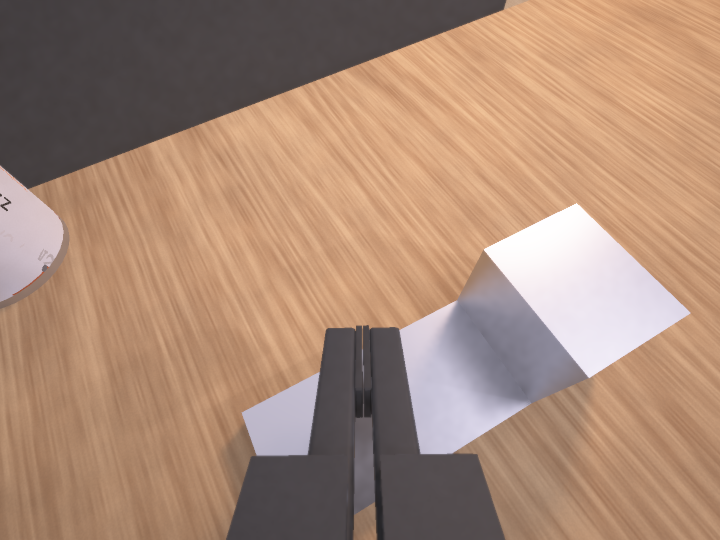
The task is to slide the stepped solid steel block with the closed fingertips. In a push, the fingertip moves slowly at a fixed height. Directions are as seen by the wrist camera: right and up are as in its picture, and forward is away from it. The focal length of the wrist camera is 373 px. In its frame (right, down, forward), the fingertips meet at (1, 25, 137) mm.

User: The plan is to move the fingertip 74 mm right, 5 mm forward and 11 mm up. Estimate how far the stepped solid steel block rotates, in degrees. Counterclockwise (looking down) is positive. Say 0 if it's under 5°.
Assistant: -7

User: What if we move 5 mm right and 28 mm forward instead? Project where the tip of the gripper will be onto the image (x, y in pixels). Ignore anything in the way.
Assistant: (372, 326)

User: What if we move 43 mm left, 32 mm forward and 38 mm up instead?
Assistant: (267, 240)
